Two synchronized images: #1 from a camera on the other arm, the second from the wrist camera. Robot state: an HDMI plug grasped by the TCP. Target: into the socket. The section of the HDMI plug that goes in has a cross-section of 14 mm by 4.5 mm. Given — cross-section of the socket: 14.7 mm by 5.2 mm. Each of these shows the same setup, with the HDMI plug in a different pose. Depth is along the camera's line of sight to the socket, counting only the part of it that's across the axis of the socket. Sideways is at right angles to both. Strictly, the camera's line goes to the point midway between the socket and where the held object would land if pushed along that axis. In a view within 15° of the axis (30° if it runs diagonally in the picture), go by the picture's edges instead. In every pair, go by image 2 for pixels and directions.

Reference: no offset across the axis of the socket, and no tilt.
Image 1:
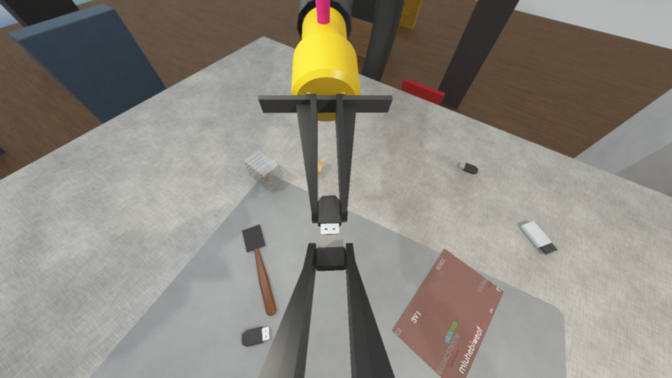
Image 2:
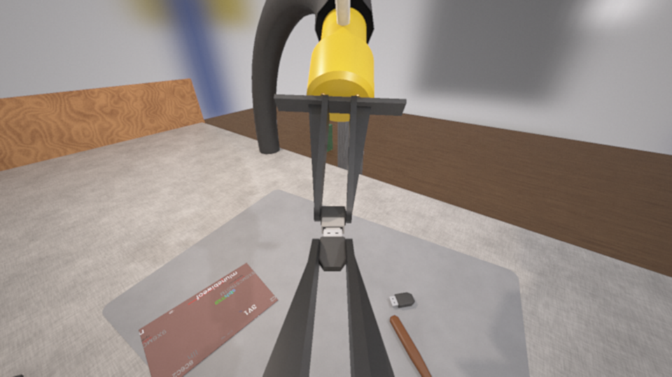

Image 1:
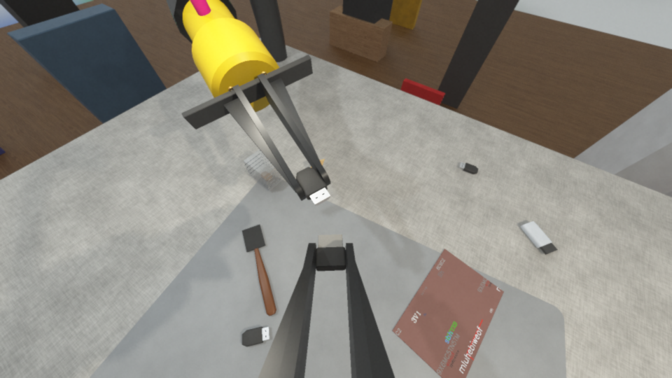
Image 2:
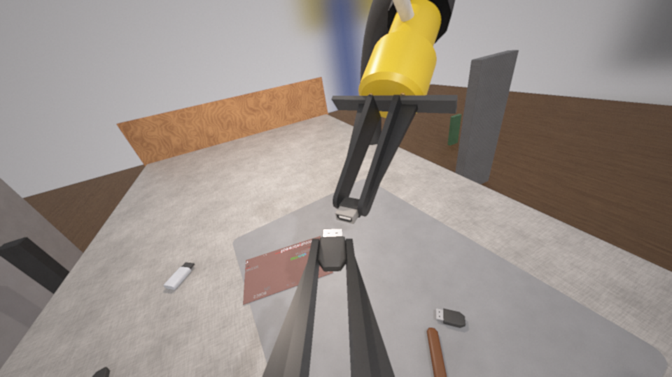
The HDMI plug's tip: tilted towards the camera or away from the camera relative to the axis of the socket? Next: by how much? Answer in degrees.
17 degrees away

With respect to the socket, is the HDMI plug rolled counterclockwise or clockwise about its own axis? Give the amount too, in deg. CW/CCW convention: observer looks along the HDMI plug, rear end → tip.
7 degrees clockwise

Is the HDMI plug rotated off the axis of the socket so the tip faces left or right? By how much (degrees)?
24 degrees left
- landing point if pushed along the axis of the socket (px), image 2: [347, 210]
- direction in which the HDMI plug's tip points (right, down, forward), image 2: [0.00, -0.57, 0.82]

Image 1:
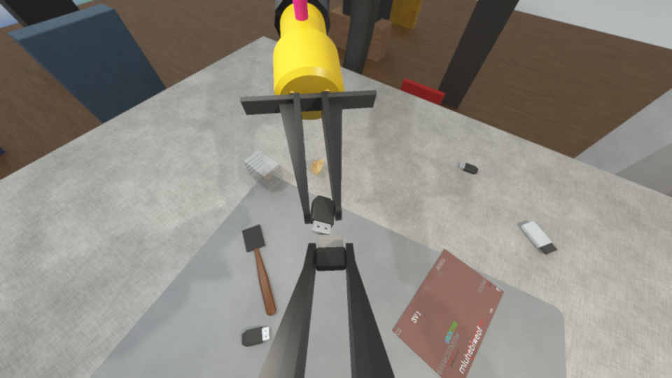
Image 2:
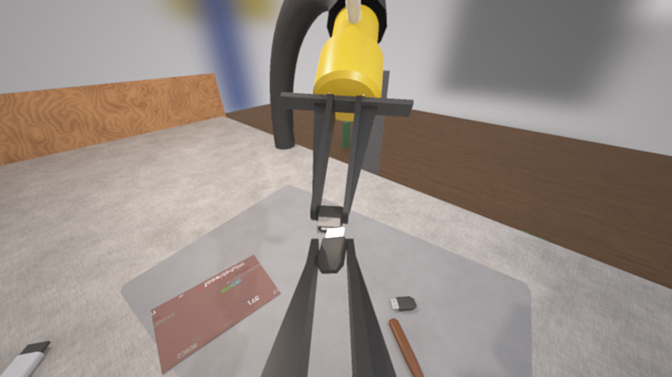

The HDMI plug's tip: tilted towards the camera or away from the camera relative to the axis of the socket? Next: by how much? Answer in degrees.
8 degrees towards

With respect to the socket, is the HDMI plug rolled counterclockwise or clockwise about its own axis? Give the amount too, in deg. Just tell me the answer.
21 degrees counterclockwise

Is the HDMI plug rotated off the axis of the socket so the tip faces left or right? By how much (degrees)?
4 degrees right
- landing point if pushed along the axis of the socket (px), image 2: [337, 228]
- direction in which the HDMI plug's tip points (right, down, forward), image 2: [0.17, -0.67, 0.72]

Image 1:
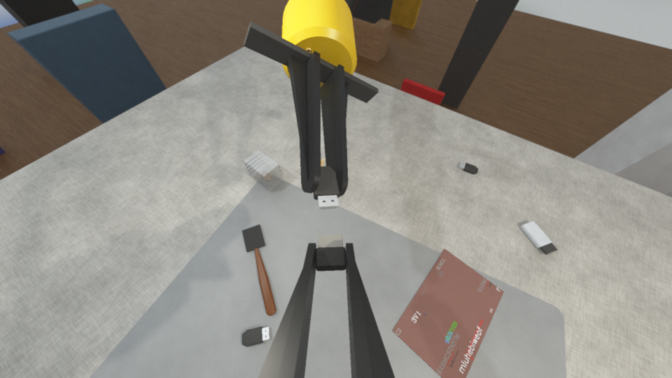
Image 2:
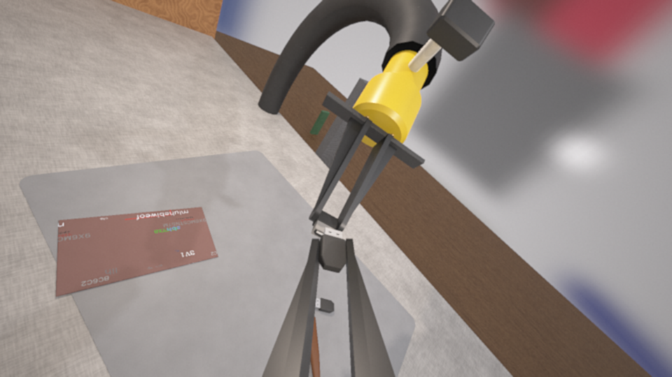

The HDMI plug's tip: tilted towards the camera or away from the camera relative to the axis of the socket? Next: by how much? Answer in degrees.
2 degrees away

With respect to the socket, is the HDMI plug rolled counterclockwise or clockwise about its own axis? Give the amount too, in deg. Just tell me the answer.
9 degrees counterclockwise

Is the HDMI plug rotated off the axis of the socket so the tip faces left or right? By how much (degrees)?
8 degrees left
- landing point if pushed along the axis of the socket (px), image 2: [335, 220]
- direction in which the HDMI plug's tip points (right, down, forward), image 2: [0.00, -0.57, 0.82]

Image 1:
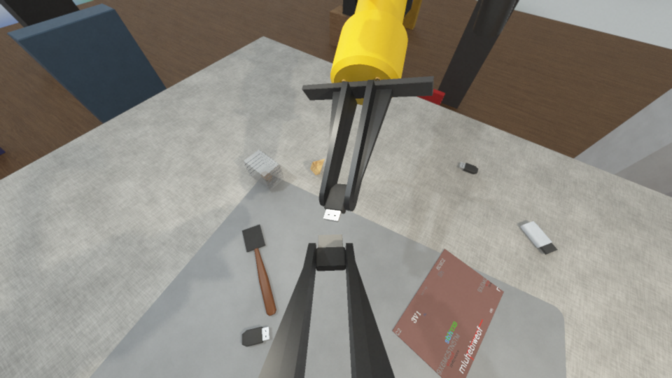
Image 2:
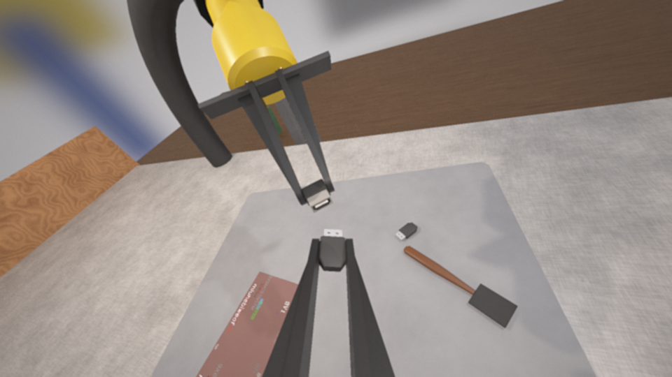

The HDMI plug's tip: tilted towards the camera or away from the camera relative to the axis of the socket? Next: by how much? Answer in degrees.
11 degrees away

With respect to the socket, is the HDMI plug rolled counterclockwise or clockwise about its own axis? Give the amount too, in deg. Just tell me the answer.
24 degrees clockwise

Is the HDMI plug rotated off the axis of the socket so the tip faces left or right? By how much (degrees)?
19 degrees right
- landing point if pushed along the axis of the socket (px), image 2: [324, 214]
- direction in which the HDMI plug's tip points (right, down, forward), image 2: [0.00, -0.57, 0.82]

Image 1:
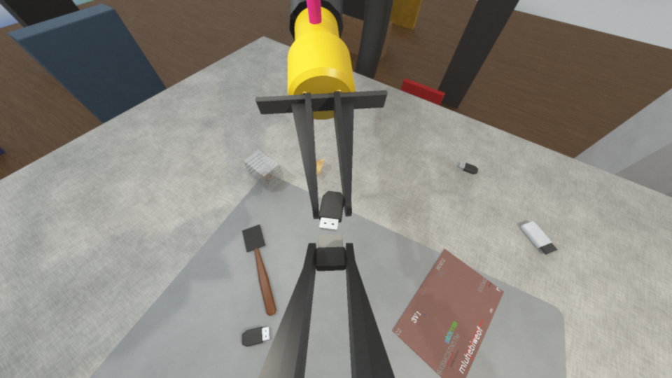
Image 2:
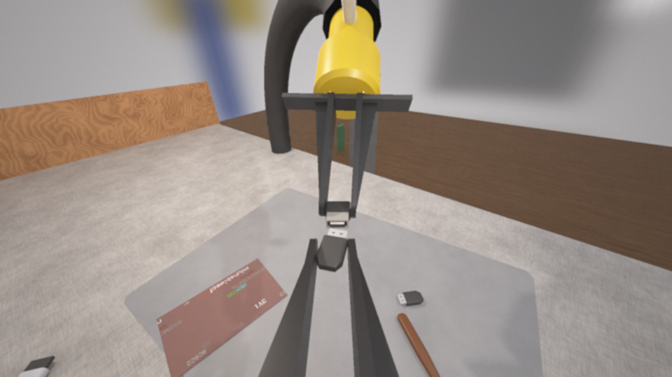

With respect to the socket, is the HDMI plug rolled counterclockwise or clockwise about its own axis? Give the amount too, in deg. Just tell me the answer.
2 degrees clockwise

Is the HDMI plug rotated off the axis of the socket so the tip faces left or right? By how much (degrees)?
11 degrees right
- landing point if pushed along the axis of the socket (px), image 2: [338, 225]
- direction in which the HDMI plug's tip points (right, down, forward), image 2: [0.23, -0.55, 0.80]
